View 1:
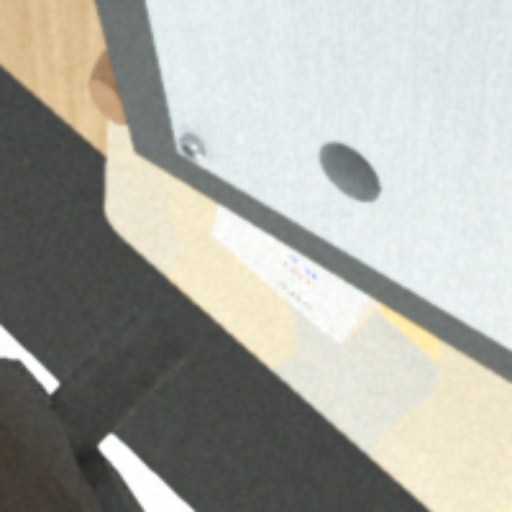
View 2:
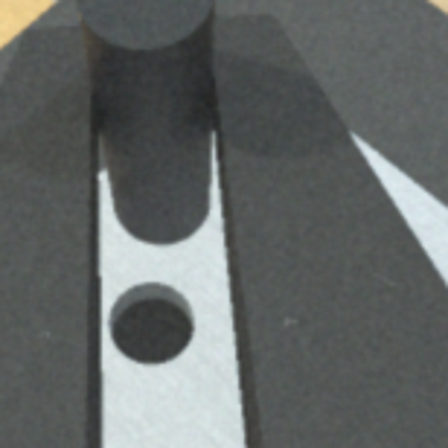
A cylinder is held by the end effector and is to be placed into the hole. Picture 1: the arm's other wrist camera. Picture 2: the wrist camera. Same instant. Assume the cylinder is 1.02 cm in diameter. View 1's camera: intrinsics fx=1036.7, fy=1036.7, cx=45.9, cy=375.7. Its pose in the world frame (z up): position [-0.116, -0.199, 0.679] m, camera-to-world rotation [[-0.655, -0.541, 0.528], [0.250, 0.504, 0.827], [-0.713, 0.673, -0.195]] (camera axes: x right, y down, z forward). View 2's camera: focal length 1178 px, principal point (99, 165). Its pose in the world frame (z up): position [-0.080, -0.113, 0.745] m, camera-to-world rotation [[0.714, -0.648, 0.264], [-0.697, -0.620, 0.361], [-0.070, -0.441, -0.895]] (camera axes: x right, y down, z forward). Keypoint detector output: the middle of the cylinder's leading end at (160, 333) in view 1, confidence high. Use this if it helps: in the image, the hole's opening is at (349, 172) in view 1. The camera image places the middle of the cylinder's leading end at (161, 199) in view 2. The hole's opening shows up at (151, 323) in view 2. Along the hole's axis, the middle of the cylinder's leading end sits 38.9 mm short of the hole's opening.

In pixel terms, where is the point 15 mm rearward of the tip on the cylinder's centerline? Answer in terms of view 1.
(87, 406)
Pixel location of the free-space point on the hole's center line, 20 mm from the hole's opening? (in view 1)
(259, 259)
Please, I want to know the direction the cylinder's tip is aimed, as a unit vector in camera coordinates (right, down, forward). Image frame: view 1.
[0.70, -0.68, 0.22]
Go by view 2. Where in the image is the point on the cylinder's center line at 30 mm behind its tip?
(150, 54)
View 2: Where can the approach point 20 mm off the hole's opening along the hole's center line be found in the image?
(146, 268)
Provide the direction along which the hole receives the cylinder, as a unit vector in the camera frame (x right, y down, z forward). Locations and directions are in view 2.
[0.07, 0.44, 0.89]
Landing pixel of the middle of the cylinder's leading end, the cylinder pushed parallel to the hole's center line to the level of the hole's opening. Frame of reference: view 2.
(168, 321)
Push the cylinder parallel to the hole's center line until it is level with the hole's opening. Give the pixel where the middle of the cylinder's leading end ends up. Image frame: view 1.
(339, 161)
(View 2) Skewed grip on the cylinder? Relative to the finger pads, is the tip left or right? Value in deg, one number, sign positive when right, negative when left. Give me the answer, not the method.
0.6
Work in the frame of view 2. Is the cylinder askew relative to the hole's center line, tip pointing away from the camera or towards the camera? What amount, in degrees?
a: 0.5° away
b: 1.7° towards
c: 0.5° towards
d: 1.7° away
d
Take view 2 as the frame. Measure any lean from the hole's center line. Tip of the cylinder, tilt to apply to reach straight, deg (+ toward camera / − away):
1.7°
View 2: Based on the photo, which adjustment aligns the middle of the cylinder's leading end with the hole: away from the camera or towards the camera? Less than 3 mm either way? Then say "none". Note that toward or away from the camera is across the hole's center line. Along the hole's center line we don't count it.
none
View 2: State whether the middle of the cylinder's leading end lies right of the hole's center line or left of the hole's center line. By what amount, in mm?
right, 2.2 mm
